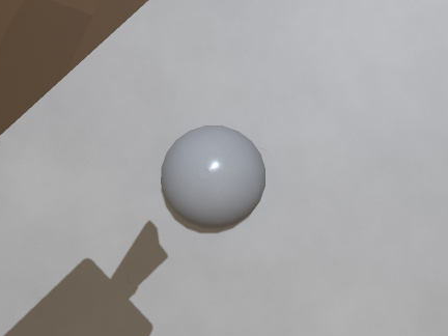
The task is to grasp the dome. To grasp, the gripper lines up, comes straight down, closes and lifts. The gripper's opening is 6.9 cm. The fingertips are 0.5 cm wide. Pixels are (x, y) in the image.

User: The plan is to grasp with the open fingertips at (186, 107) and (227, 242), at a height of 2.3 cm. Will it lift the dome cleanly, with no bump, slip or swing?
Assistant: No
